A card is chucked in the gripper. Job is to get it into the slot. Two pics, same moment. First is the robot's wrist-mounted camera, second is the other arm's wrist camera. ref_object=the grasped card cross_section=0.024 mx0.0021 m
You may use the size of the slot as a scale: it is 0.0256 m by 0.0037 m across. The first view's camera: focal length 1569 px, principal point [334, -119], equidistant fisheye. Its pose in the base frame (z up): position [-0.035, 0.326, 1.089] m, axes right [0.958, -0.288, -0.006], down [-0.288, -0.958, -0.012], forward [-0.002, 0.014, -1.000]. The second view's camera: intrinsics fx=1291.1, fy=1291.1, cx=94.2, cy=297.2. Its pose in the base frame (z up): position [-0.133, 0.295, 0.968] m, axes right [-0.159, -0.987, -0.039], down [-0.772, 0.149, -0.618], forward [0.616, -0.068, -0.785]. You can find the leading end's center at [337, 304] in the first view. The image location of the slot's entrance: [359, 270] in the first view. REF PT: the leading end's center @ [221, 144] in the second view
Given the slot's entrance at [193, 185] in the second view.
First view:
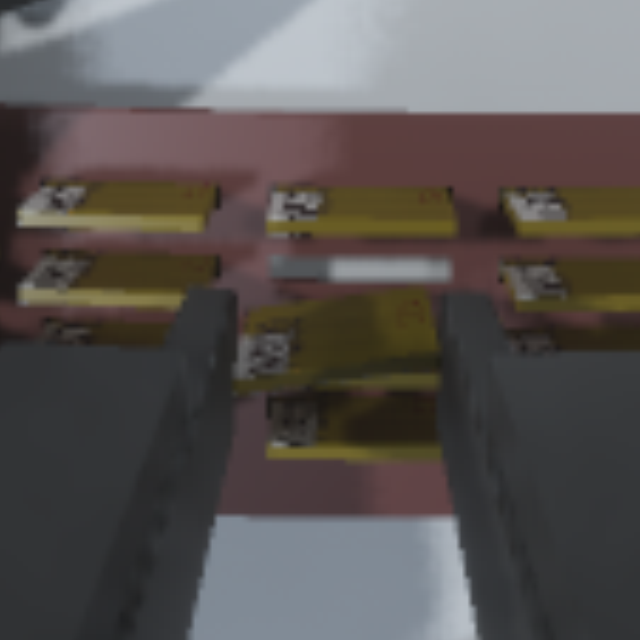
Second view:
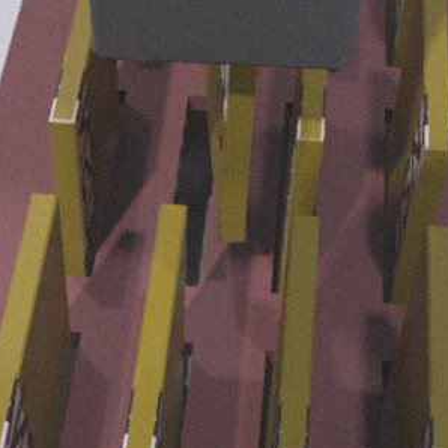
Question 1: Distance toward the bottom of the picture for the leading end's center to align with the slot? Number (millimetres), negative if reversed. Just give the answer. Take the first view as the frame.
-3
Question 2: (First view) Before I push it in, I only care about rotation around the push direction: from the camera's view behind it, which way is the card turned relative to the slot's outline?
Counterclockwise
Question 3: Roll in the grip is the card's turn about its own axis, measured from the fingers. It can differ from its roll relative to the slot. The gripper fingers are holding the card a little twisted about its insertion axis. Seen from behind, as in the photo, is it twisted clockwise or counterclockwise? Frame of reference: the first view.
Counterclockwise
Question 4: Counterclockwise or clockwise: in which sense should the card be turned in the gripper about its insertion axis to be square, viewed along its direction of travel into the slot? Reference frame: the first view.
Clockwise
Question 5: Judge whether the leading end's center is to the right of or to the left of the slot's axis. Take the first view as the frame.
Left
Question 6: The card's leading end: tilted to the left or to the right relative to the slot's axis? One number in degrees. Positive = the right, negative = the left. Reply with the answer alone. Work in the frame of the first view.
0
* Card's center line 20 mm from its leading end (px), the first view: [337, 345]
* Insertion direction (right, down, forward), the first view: [0.01, 0.01, 1.00]
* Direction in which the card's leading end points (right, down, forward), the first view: [0.01, 0.01, 1.00]
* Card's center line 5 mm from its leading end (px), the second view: [223, 104]
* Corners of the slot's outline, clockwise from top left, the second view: [188, 94], [223, 97], [200, 287], [160, 283]
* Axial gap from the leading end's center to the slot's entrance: 9 mm
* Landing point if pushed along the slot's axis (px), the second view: [218, 209]
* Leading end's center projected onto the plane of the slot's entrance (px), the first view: [337, 288]
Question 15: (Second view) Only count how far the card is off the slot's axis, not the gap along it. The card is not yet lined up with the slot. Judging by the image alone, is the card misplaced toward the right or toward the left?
Toward the right
